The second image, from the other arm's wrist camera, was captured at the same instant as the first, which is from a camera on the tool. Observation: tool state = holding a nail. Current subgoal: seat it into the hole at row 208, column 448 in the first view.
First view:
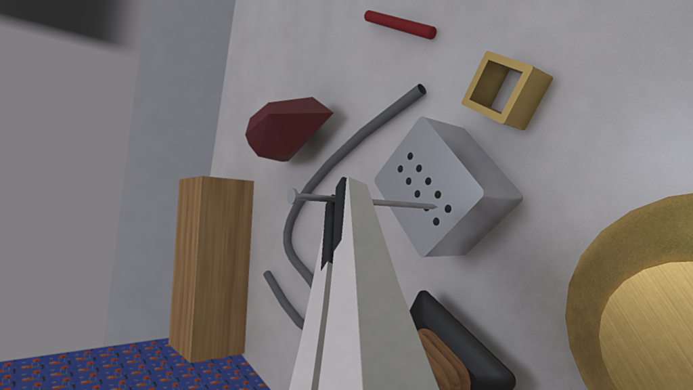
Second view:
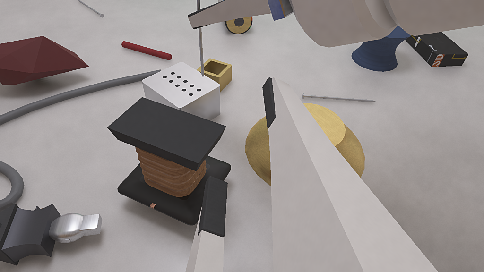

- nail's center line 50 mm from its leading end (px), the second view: [199, 13]
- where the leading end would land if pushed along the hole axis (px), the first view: [455, 208]
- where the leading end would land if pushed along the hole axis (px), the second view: [203, 89]
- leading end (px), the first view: [437, 207]
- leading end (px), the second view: [203, 77]
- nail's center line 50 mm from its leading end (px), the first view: [338, 199]
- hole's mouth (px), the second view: [198, 90]
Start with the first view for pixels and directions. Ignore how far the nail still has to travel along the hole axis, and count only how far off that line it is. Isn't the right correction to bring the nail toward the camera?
No
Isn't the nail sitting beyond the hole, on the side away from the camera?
No
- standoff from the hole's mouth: 12 mm
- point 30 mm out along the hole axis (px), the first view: [398, 205]
